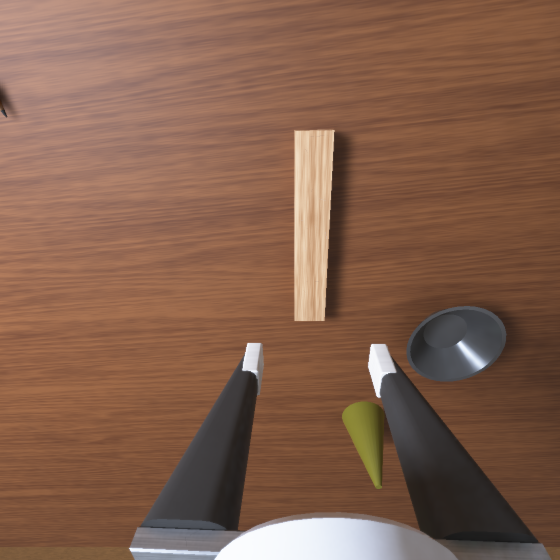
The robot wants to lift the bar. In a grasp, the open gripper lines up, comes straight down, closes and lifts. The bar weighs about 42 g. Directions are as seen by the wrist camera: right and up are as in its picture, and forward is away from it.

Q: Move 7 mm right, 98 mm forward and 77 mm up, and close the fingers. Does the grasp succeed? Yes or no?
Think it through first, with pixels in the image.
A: Open fingertips: (277, 236) and (344, 235)
Their height above the table: 9 mm
Way in: clear.
The fingers overlap it by 7 mm from their tips.
Width at the pads: 27 mm
Once gripped, the pads press on it head-on.
Weight: about 42 g
Center of mass: (311, 236), 1 mm horizontally from the middle of where it's gripped
The pads can hold that.
Answer: Yes

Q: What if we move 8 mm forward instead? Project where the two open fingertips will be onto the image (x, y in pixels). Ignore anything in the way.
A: (264, 351) and (365, 352)

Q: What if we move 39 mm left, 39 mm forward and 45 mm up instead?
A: (206, 272) and (291, 272)

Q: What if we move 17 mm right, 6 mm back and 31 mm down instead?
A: (296, 417) and (407, 419)

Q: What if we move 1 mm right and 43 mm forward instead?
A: (268, 339) and (352, 340)

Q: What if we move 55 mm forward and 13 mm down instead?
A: (267, 354) and (347, 355)

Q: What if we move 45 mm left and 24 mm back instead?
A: (162, 366) and (284, 368)

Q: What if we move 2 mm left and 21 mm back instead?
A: (256, 364) and (377, 366)

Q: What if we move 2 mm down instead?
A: (263, 357) and (369, 358)
